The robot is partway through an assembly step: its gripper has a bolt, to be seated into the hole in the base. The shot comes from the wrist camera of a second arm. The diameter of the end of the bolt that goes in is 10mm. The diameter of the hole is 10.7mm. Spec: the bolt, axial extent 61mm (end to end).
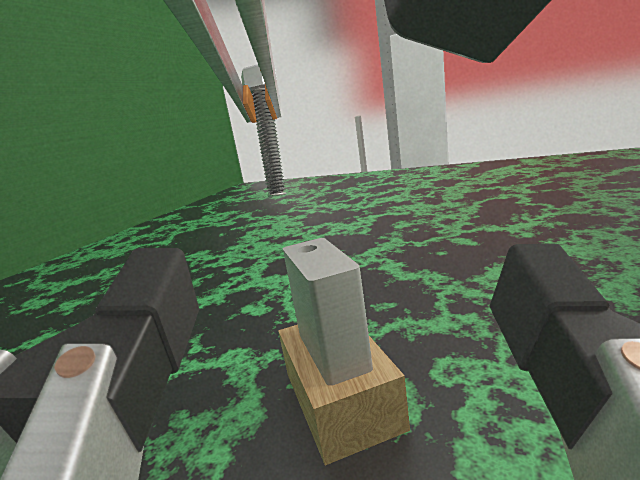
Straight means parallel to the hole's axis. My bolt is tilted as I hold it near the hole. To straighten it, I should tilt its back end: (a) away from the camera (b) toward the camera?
b
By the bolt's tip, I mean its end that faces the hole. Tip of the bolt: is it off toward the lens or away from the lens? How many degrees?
Toward the lens, 14°
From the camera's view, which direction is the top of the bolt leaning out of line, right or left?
Right
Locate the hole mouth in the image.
(307, 248)
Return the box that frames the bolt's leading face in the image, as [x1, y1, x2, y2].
[267, 194, 286, 197]
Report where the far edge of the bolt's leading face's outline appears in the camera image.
(277, 196)
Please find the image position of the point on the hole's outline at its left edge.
(296, 250)
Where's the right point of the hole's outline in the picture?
(317, 247)
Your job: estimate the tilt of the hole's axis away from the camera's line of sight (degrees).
71 degrees
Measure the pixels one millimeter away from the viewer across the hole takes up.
0.6
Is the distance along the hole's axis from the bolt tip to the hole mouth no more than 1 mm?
No
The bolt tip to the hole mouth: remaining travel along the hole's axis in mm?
30 mm
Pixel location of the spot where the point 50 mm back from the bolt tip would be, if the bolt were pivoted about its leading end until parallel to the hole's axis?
(256, 89)
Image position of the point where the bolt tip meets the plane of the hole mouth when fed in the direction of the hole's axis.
(287, 252)
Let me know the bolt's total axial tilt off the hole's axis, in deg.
14 degrees
